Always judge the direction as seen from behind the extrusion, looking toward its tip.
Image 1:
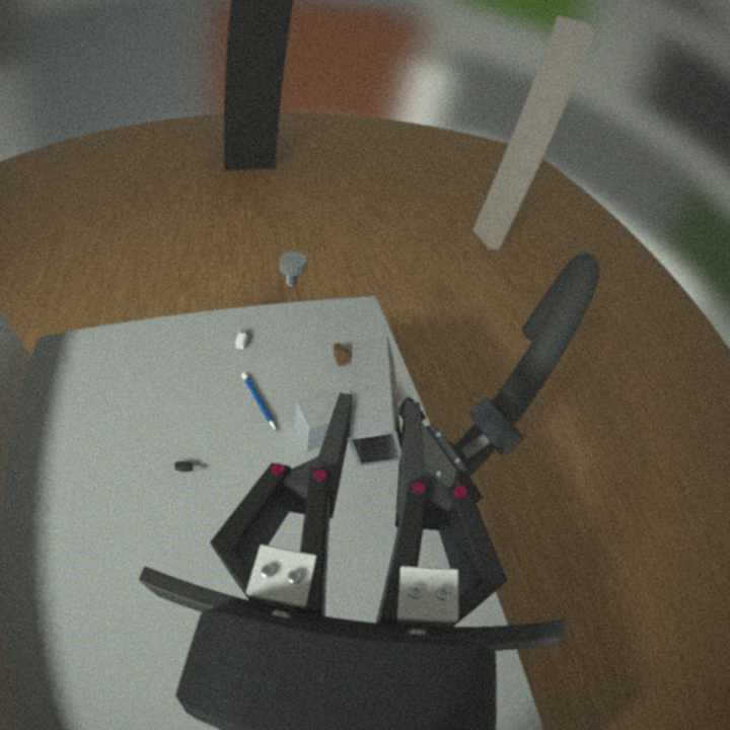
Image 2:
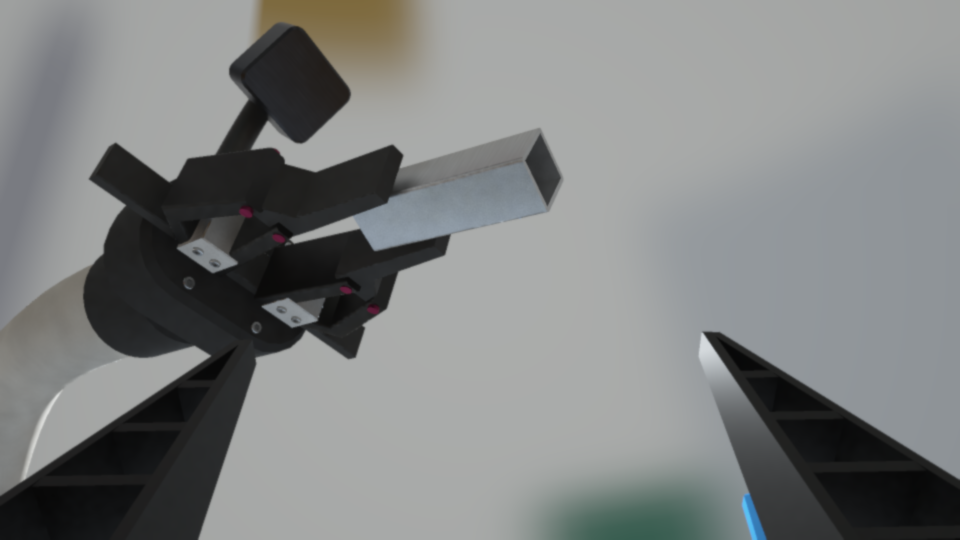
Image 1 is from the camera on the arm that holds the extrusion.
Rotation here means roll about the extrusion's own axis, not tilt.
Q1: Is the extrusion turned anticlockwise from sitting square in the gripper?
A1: yes
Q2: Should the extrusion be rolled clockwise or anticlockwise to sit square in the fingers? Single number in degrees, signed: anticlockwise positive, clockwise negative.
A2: -17
